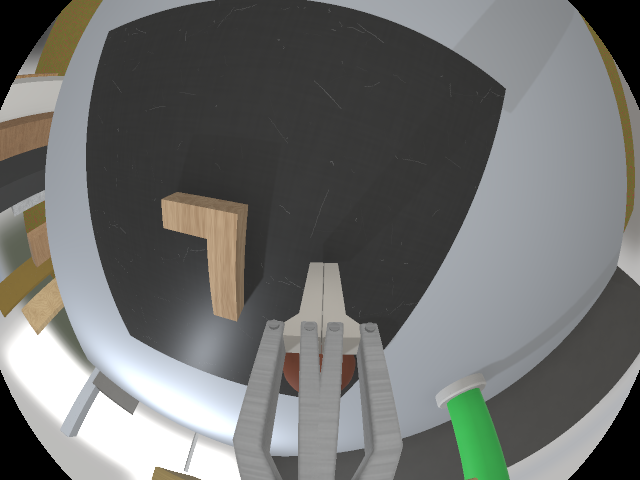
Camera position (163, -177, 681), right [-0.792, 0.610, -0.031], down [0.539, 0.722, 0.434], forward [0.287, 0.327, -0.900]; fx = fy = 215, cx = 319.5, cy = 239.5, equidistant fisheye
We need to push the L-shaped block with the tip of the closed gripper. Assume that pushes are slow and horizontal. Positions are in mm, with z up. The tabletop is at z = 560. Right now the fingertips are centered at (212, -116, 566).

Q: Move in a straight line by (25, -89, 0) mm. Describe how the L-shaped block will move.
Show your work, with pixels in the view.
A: The push goes from (323, 271) to (202, 190).
In the view, it goes mostly left.
The center of mass is at (216, 252).
The push's line passes above the center of mass.
Pushing left, above the center of mass, turns it counterclockwise.
Answer: It slides, and turns counterclockwise by about 35° (seen from above).

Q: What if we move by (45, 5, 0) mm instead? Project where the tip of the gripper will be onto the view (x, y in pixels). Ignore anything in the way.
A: (279, 305)
